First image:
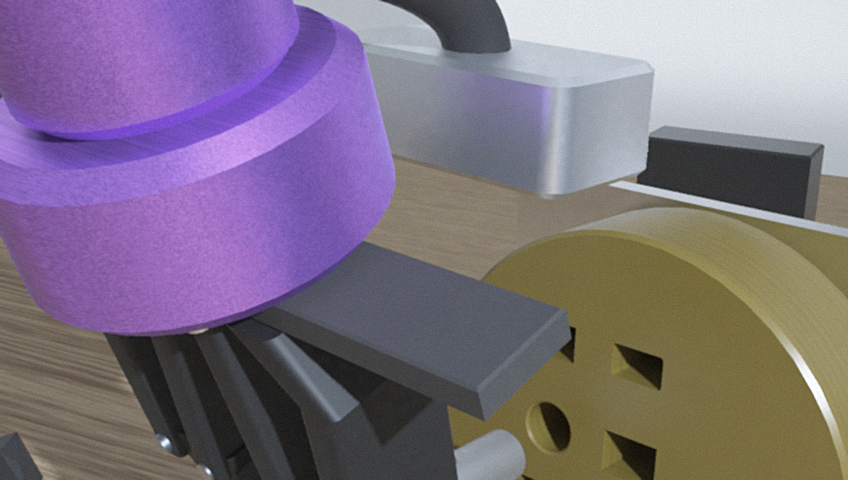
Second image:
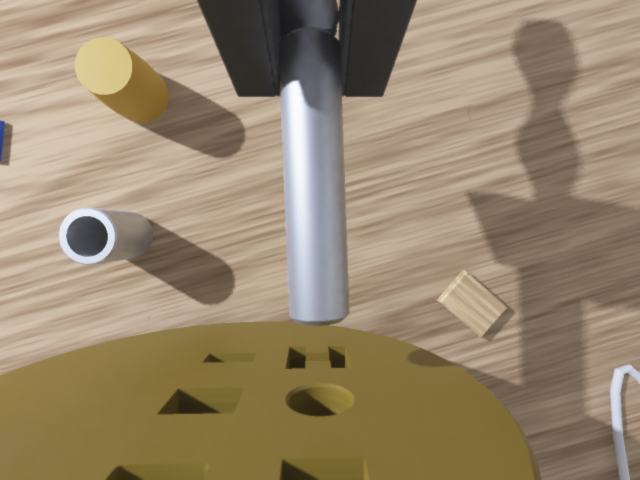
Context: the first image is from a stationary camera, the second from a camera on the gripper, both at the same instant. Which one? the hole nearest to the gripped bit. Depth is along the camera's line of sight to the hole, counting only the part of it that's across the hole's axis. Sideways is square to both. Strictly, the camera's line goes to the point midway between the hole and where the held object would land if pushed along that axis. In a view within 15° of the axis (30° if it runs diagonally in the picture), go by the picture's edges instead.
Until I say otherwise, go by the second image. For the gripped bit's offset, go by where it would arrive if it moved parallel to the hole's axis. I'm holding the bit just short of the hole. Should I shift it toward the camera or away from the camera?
I should shift it toward the camera.

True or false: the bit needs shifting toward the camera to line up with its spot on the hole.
True

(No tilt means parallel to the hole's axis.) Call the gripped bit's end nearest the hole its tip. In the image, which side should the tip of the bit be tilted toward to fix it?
Left
